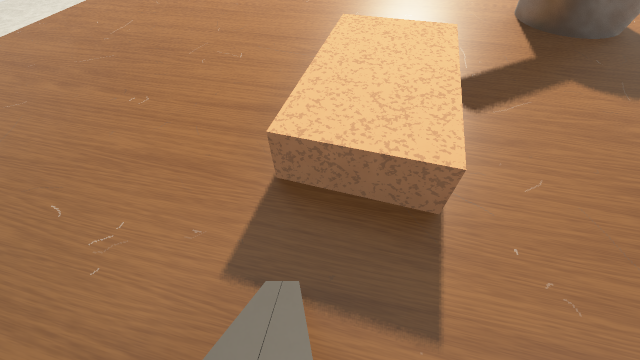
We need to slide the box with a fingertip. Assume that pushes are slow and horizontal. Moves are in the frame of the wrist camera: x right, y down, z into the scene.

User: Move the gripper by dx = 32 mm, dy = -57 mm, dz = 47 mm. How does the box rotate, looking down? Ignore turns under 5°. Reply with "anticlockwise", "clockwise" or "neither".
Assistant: neither

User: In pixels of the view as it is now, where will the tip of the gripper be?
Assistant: (349, 157)

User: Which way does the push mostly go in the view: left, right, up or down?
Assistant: up

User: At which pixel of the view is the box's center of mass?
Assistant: (379, 89)

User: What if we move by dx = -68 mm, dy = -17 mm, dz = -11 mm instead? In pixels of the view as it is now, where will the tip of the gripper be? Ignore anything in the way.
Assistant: (92, 254)

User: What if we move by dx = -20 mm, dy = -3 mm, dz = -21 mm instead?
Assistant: (211, 306)
